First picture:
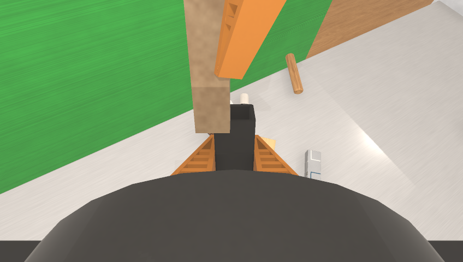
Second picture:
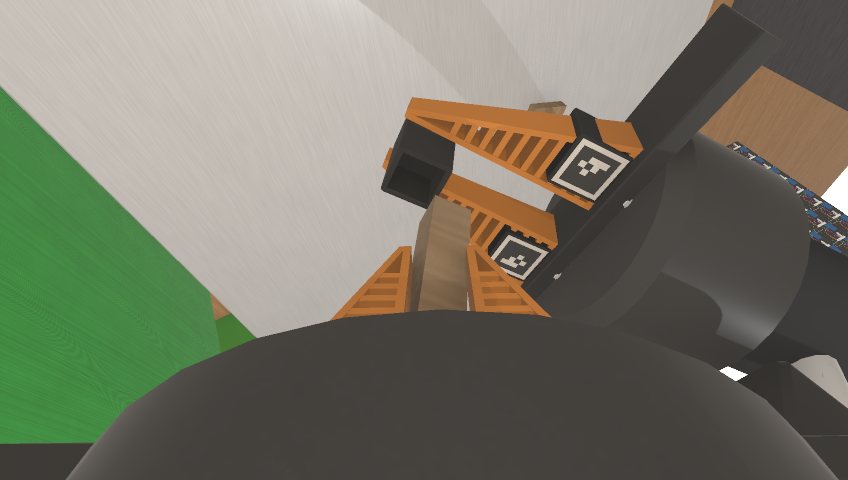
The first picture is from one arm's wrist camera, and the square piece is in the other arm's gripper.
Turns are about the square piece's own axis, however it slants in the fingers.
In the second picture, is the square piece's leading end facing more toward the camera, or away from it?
Away

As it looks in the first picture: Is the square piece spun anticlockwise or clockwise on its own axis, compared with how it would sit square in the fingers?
Clockwise

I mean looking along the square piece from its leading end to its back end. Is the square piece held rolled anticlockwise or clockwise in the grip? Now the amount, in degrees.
Anticlockwise, 26°
